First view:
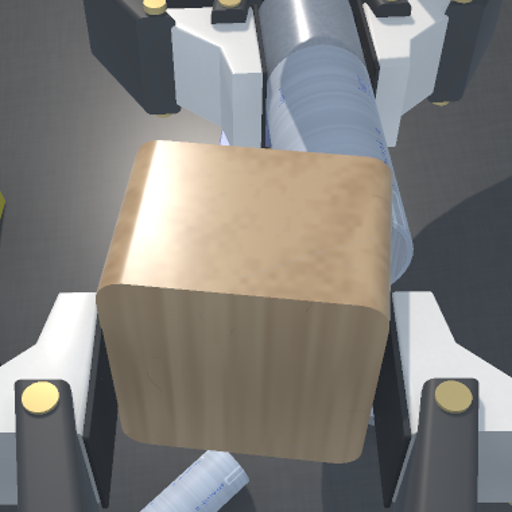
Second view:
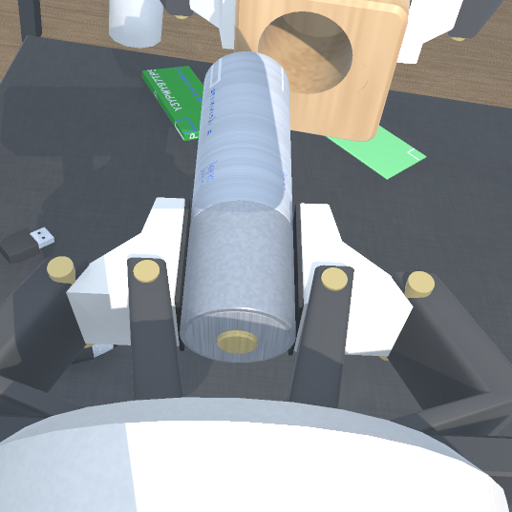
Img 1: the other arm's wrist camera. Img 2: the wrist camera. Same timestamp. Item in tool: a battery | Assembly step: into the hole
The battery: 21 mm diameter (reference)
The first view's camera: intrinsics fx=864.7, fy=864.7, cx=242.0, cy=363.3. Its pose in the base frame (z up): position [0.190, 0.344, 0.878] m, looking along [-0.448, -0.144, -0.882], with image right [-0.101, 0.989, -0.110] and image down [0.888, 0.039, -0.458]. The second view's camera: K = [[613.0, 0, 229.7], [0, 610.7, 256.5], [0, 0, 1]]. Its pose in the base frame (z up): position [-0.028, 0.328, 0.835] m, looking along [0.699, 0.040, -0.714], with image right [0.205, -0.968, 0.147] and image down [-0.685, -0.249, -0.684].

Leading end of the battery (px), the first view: x=351, y=261
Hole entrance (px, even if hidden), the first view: x=274, y=219
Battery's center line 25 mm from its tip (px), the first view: x=331, y=162
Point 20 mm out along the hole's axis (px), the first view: x=286, y=136
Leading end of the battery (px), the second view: x=246, y=86
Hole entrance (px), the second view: x=304, y=55
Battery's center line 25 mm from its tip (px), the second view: x=243, y=159
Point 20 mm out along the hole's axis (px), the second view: x=289, y=110
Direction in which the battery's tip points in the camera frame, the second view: [0.04, -0.81, 0.58]
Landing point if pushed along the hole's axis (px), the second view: x=248, y=81
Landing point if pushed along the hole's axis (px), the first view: x=350, y=269

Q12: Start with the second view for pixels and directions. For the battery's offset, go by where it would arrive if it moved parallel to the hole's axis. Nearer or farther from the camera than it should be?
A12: farther

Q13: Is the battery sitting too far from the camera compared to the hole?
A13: Yes

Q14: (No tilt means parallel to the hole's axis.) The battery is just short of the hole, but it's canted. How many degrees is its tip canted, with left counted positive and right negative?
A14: +11°

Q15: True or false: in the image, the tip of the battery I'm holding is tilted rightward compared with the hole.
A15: False

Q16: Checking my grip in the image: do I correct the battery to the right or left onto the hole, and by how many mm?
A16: Right, 11 mm

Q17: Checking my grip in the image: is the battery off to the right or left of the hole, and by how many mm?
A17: Left, 11 mm
